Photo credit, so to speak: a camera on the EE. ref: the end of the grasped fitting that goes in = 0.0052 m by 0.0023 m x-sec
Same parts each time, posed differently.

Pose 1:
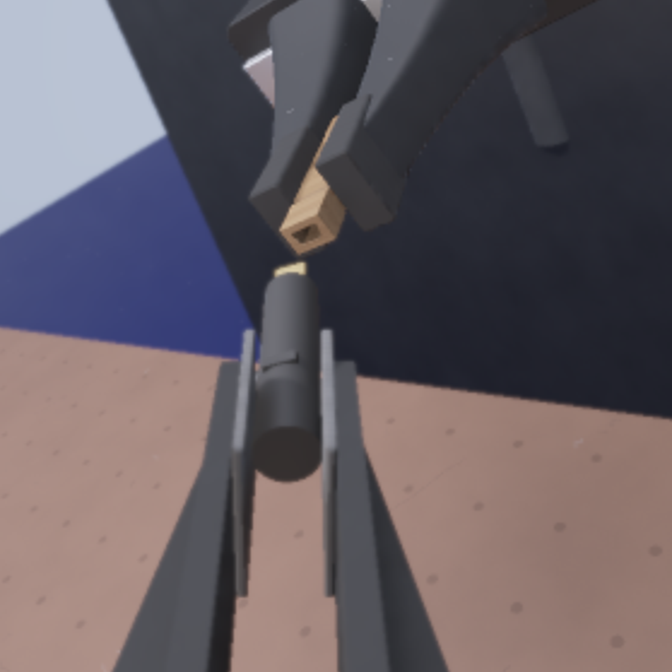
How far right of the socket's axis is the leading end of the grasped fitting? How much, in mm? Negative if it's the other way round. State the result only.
0.1

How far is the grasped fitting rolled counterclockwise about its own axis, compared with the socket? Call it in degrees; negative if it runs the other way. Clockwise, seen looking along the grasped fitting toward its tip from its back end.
-18

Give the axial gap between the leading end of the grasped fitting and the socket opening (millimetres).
11.3

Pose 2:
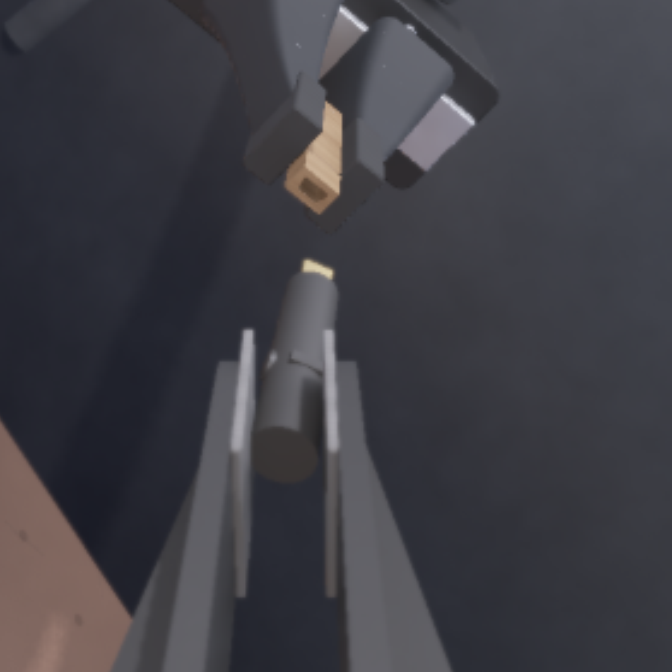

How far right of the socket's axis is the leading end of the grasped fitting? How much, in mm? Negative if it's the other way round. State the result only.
2.1

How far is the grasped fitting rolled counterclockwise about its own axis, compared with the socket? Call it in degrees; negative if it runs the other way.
17

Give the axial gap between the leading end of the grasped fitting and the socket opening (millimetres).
21.8
